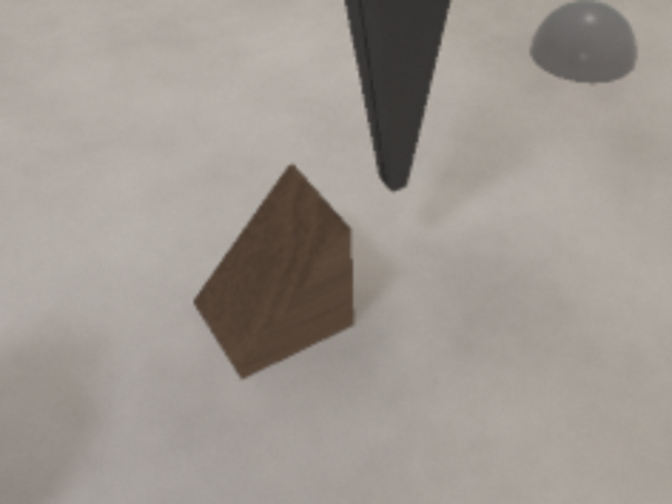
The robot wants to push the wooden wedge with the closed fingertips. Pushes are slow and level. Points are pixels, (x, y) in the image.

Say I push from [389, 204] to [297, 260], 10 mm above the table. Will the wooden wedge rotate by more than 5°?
Yes
